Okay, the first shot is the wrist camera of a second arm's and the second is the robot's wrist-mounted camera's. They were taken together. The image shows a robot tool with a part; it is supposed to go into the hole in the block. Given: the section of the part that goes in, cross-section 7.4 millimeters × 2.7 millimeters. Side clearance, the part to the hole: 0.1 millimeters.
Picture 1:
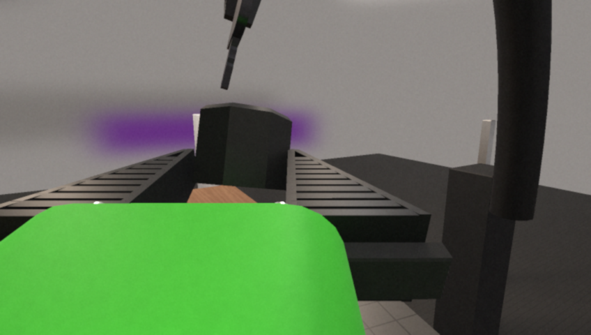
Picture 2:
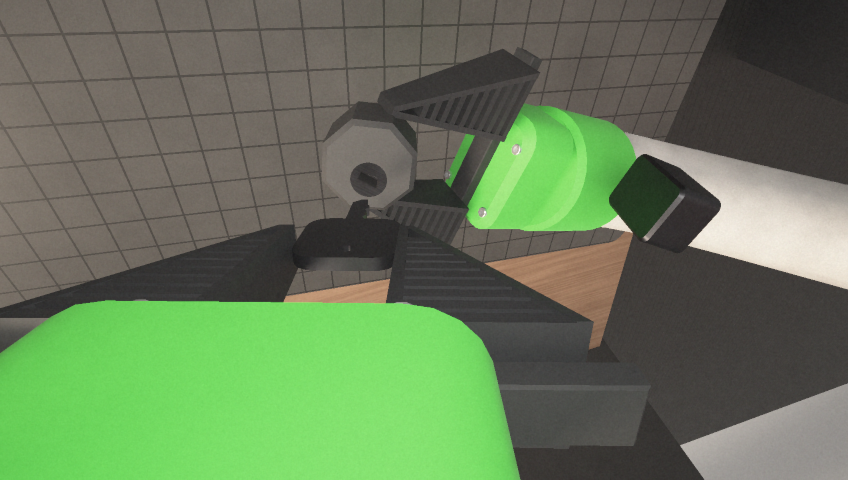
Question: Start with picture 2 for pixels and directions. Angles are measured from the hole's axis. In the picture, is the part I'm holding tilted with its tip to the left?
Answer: No

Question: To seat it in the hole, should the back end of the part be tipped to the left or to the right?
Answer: right

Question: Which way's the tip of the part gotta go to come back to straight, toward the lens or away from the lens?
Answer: Toward

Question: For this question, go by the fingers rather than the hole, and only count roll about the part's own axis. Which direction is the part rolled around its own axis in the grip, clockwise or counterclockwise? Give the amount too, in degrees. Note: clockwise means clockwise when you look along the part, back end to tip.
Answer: 0.0 deg

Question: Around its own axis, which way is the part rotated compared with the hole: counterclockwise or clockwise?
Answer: counterclockwise

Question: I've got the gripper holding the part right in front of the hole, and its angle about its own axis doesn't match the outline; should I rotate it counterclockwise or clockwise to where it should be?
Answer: Rotate it 28.5° clockwise.

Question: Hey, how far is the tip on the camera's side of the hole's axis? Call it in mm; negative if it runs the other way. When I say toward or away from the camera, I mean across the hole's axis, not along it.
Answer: -5.1

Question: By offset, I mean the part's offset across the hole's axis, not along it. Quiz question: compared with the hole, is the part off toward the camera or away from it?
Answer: Away from it
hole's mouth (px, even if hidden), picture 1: (235, 113)
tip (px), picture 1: (224, 88)
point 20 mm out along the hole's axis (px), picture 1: (240, 63)
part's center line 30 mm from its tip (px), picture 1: (240, 18)
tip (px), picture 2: (364, 203)
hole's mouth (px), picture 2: (368, 180)
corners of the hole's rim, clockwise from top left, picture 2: (360, 172), (379, 181), (376, 187), (357, 178)
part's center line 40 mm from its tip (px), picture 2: (347, 250)
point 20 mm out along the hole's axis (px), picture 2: (364, 203)
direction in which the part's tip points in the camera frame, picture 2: [-0.01, -0.39, 0.92]
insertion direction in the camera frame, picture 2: [-0.05, -0.50, 0.87]
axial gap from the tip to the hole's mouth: 9.1 mm
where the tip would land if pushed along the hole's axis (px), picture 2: (366, 192)
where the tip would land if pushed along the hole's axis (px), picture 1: (221, 111)
